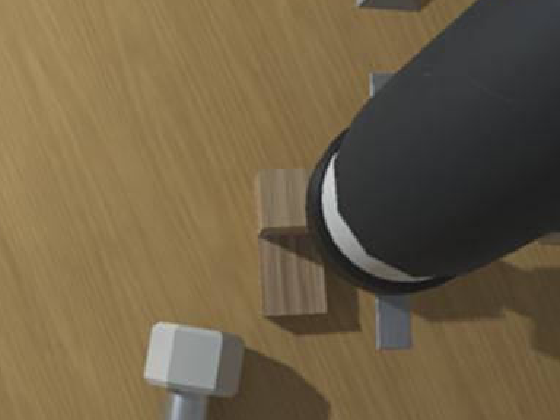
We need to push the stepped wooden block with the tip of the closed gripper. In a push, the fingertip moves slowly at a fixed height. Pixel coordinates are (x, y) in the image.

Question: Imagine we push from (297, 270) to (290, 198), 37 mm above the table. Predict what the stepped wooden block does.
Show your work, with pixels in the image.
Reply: In the image, it goes mostly up.
The center of mass is at (290, 221).
The push's line passes through the center of mass.
Pushing up, through the center of mass, slides it with almost no turn.
Answer: It slides along with almost no turn.
